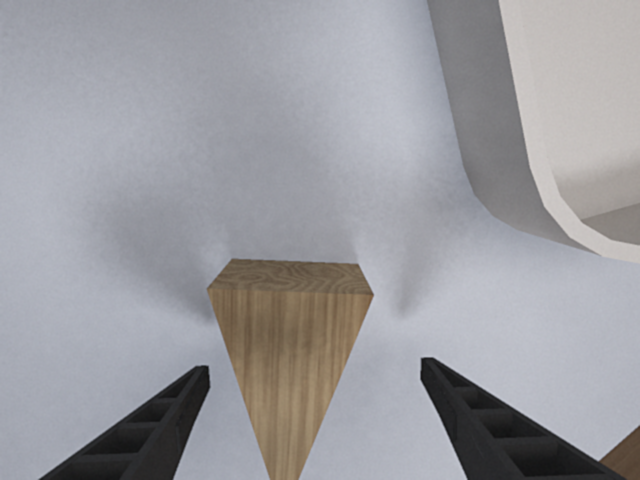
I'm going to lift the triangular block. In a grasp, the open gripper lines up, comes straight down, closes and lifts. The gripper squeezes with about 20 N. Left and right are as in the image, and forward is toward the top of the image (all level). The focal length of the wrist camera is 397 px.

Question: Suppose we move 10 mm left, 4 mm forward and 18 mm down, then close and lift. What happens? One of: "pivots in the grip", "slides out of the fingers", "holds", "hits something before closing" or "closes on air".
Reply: holds

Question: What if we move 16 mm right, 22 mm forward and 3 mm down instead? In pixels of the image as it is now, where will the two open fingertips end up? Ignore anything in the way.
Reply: [252, 316] and [462, 309]

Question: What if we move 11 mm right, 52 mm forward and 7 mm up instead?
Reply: [230, 244] and [465, 237]
